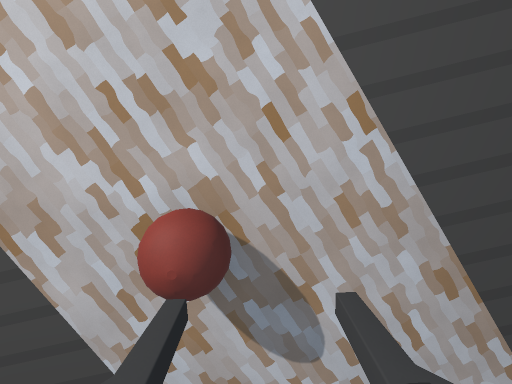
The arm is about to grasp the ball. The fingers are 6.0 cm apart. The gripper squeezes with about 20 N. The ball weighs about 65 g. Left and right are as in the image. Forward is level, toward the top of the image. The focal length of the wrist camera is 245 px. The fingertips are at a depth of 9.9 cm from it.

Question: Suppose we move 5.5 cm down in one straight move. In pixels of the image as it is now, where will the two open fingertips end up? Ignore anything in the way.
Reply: (211, 254) and (306, 250)

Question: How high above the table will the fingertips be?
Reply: 3.9 cm

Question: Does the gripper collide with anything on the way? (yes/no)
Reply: yes

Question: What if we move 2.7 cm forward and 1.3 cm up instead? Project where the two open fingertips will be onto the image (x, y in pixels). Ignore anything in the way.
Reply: (173, 260) and (352, 253)

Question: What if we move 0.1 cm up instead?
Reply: (186, 311) and (336, 305)

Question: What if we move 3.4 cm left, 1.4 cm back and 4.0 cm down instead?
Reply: (147, 288) and (252, 284)

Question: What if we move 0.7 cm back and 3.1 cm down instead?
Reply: (203, 284) and (316, 279)

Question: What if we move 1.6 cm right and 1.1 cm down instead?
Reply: (230, 294) and (364, 289)

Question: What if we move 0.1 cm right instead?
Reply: (189, 309) and (337, 303)

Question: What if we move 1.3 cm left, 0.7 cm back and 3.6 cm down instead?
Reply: (182, 280) and (291, 275)
